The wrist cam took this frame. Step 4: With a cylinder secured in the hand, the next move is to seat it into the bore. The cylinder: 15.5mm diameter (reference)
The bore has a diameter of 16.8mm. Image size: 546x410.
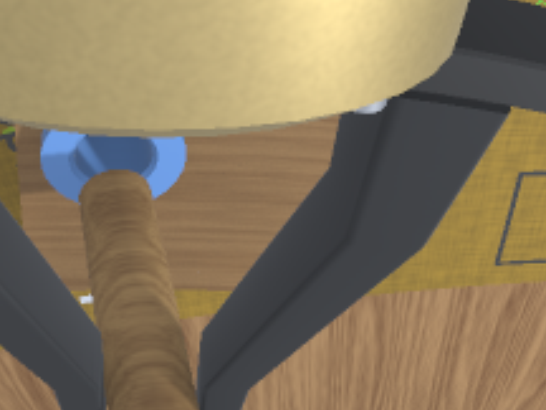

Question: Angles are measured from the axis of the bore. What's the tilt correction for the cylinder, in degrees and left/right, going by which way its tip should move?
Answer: 5° right

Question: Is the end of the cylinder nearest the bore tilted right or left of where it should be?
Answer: left

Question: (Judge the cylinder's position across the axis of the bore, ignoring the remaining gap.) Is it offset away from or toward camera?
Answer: Away

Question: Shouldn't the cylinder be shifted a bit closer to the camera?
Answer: Yes

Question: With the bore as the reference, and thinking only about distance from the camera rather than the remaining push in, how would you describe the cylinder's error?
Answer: Further from the camera than the target

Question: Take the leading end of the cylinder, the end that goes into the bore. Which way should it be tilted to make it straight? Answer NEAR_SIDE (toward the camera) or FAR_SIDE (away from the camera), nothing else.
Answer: NEAR_SIDE
